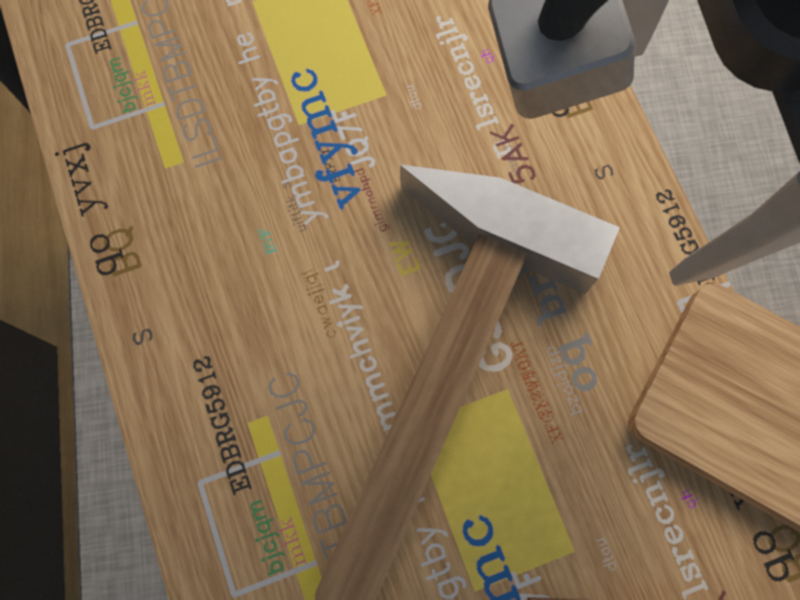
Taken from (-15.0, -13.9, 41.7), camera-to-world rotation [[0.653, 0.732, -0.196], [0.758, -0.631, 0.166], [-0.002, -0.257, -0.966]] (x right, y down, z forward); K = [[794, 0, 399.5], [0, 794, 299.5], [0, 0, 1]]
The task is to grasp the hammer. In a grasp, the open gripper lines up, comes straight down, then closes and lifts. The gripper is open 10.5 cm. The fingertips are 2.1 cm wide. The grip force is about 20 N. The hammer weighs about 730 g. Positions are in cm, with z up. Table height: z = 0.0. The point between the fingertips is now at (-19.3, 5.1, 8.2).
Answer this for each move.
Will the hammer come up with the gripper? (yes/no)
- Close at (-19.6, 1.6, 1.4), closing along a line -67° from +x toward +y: yes
